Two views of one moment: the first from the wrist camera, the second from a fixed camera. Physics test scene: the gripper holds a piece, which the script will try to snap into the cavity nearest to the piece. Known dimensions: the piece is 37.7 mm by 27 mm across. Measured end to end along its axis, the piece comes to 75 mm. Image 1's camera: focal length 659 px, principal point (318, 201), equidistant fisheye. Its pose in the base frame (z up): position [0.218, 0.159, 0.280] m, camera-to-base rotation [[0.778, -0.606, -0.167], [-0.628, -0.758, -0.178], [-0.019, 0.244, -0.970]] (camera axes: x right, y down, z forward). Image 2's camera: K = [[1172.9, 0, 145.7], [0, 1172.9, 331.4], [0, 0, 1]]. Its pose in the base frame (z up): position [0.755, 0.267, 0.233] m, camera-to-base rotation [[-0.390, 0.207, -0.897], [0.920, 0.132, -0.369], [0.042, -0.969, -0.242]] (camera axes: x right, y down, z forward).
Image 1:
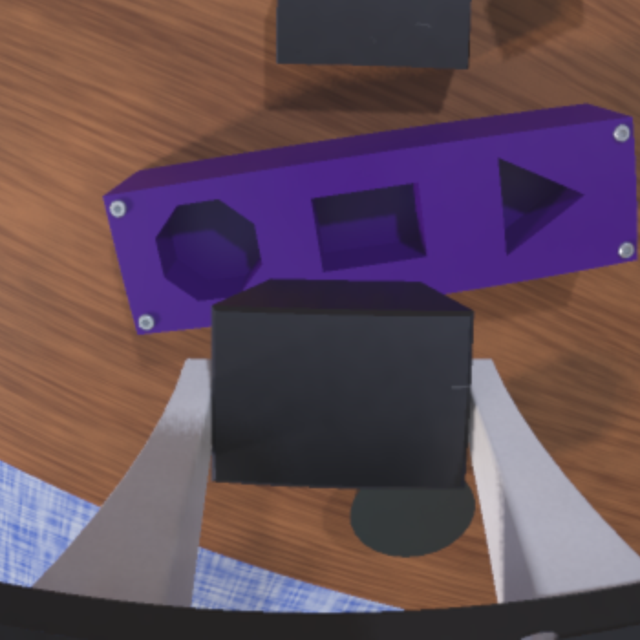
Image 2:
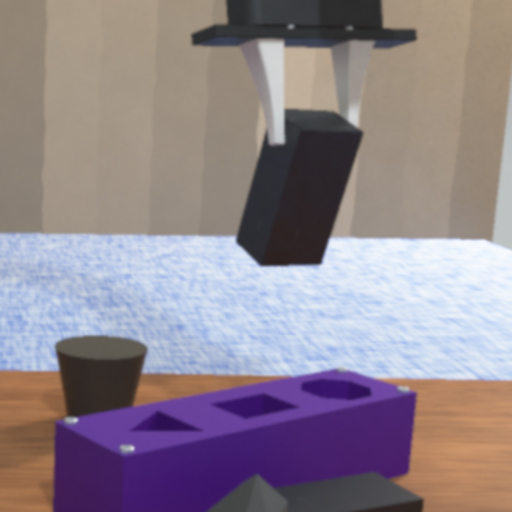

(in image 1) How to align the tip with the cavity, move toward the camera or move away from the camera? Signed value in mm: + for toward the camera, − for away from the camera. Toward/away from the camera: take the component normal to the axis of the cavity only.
2.9

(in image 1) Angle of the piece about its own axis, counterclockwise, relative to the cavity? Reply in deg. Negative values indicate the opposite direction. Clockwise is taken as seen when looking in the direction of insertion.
-10

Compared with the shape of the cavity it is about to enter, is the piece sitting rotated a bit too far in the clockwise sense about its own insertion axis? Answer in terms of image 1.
Yes

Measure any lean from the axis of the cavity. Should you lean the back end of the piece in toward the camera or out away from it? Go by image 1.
away

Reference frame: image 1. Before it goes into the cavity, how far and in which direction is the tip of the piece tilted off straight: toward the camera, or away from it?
18° away from the camera

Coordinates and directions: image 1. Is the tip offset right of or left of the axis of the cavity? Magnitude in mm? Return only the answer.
left, 11.3 mm
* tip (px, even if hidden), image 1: (344, 332)
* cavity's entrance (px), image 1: (370, 228)
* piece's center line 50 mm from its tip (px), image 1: (342, 370)
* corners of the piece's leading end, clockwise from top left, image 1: (274, 281), (416, 284), (413, 382), (272, 379)
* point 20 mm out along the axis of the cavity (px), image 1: (373, 244)
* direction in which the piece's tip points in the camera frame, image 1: [0.05, 0.06, 1.00]
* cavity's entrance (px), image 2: (255, 405)
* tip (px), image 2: (277, 254)
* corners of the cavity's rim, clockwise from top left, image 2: (208, 404), (264, 393), (301, 407), (245, 419)
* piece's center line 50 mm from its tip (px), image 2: (304, 165)
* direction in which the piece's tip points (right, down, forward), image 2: [-0.21, 0.85, 0.48]
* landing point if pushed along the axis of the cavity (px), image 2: (267, 401)
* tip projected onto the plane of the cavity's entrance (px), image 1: (340, 239)

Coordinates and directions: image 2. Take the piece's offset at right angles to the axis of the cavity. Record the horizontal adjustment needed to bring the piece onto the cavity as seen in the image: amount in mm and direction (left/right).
6.4 mm left

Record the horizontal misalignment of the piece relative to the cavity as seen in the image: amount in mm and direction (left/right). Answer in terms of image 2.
6.4 mm right
